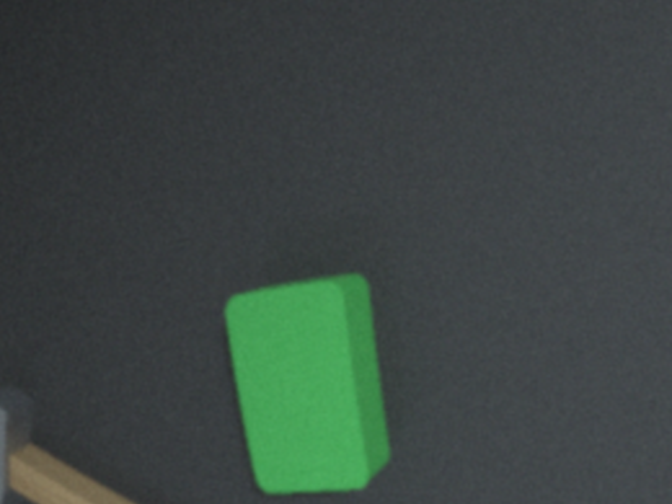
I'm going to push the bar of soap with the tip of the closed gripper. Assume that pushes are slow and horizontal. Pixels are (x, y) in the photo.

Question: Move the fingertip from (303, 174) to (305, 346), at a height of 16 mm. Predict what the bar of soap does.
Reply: It slides along with almost no turn.
